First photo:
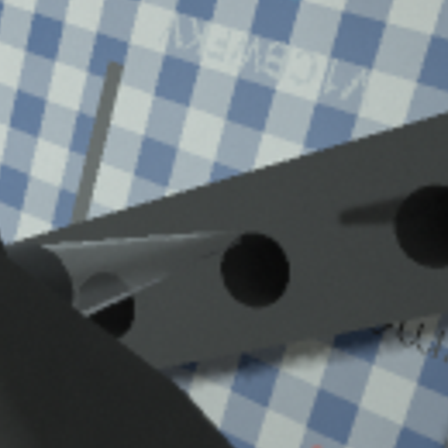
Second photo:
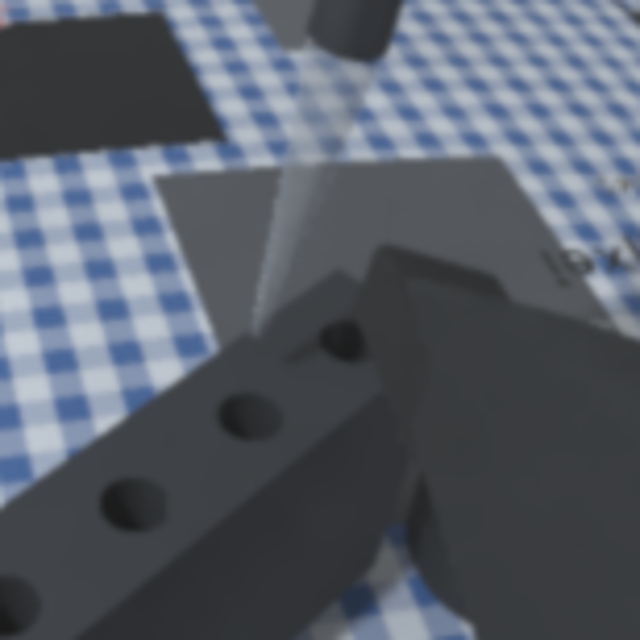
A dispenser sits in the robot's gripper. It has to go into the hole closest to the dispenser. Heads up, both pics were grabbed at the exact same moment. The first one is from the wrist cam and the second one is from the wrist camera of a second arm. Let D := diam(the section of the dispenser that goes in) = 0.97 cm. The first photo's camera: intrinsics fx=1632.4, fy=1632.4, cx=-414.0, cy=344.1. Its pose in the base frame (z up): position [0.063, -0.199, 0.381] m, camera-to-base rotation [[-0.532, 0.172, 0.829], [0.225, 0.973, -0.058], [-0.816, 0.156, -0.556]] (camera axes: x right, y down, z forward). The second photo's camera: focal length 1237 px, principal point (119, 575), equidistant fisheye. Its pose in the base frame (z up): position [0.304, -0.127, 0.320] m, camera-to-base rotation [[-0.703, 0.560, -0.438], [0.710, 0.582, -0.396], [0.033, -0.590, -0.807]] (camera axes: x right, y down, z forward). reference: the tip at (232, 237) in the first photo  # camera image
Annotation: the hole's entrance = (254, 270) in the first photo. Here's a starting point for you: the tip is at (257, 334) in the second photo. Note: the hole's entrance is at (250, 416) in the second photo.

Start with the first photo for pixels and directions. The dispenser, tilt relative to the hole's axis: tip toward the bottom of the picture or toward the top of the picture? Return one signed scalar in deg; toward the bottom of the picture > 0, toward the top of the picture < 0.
-2

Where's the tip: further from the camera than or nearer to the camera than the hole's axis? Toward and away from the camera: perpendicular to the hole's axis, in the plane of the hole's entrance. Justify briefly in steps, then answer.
The first photo: tip at (232, 237), hole at (254, 270)
The second photo: tip at (257, 334), hole at (250, 416)
Let g be the gap along the axis, d the offset away from the first photo's camera, and s the offset downward in the first photo
s ≈ -4.8 mm
In the first photo it looks 1.6 mm out along the axis: 0.56 g + 0.83 d + 0.01 s = 1.6
In the second photo it looks 12.4 mm out along the axis: 0.7 g - 0.58 d - 0.42 s = 12.4
Solving: g = 10.6 mm, d = -5.1 mm
So: nearer

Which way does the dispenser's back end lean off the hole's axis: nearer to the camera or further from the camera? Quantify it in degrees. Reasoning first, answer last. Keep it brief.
If it were straight, the dispenser would be seen about 34° from end-on
It's seen about 25° from end-on
Its back end leans 34 - 25 = 9° nearer to the camera, so its tip points further from the camera
So: nearer, 9°
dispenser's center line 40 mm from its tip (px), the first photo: (71, 280)
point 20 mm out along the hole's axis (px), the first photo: (162, 291)
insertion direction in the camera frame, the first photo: [0.82, -0.16, 0.56]
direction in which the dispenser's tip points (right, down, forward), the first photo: [0.72, -0.16, 0.68]
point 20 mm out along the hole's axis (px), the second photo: (265, 319)
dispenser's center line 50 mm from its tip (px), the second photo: (348, 34)
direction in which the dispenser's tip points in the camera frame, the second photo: [-0.17, 0.65, 0.74]
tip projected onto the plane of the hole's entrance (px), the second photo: (249, 384)
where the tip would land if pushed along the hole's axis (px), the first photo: (281, 228)
